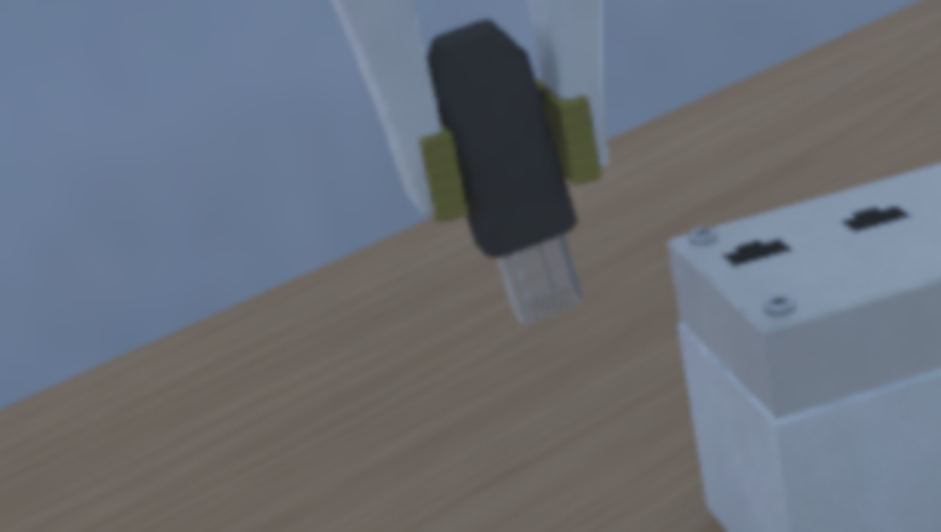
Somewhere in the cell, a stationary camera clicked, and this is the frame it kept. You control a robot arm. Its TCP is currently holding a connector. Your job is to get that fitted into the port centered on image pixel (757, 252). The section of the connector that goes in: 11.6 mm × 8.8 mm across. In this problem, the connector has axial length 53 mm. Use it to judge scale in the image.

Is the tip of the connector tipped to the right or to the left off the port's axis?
right
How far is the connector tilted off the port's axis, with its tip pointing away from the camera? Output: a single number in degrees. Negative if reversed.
+1.1
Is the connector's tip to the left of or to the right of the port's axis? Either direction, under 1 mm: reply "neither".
left
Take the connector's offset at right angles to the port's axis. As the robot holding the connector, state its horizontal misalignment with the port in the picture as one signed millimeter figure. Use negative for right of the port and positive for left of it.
+39 mm
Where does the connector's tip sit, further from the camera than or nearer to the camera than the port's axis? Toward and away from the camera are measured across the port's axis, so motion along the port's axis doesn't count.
nearer
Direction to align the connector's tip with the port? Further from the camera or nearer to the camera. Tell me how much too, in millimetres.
11 mm further
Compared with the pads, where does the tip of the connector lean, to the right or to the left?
right
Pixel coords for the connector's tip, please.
(549, 308)
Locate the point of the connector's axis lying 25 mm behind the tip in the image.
(510, 182)
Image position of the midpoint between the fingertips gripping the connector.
(508, 187)
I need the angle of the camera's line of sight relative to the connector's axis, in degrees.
65.5
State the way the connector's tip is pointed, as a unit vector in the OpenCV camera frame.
[0.24, 0.89, 0.39]
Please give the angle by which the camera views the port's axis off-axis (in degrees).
66.6
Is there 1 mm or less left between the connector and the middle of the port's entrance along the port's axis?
yes
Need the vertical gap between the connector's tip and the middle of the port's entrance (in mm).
1
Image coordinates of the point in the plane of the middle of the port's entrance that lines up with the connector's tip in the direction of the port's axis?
(550, 312)
